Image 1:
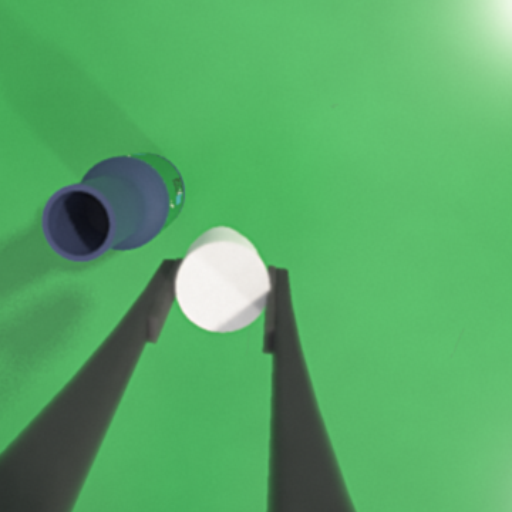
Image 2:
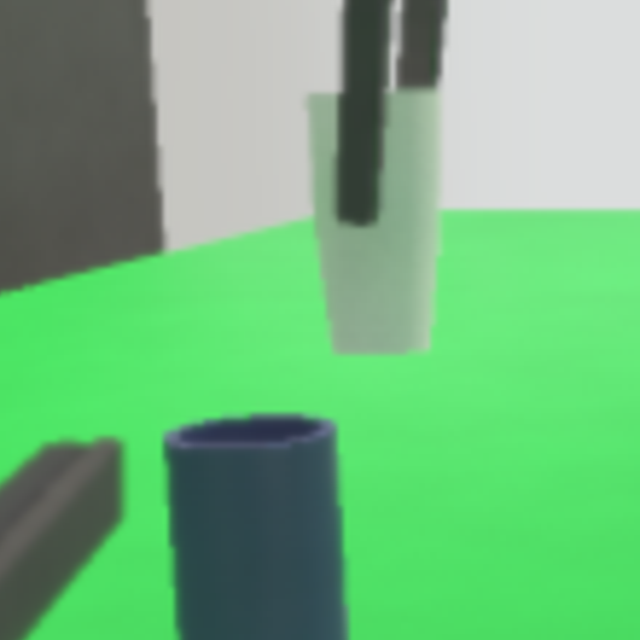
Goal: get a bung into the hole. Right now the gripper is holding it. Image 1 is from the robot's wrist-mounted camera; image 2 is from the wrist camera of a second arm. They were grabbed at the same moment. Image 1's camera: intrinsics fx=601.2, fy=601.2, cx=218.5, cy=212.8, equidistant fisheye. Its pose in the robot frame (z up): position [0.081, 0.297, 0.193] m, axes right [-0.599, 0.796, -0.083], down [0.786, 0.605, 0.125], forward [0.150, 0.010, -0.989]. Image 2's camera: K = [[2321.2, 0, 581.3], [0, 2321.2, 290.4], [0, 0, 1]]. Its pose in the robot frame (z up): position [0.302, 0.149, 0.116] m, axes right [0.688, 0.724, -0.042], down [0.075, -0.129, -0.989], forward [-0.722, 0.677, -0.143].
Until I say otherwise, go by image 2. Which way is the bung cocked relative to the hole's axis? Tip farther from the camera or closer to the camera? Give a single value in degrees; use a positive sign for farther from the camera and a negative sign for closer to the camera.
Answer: -5

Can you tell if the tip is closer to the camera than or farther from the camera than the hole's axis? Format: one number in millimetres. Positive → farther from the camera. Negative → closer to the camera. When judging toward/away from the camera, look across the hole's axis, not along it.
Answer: 27.8

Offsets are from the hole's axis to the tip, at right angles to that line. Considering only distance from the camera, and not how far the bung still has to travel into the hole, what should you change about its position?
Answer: Move it closer to the camera

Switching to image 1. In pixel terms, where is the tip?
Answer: [221, 253]

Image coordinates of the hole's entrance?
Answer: [78, 223]

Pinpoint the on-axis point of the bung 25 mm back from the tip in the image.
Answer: [222, 283]

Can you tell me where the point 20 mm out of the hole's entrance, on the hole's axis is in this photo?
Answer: [44, 239]

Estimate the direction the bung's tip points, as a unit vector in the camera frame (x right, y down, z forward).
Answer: [-0.01, -0.13, 0.99]

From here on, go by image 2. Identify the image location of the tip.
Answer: [381, 350]

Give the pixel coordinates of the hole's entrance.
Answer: [250, 430]

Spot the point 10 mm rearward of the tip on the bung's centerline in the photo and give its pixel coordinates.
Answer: [378, 259]

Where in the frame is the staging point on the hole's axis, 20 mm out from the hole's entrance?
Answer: [237, 224]

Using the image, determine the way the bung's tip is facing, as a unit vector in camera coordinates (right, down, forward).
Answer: [0.02, 1.00, 0.06]

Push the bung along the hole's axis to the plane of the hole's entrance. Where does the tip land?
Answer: [382, 372]

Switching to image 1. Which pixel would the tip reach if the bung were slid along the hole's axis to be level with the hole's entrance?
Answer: [222, 250]
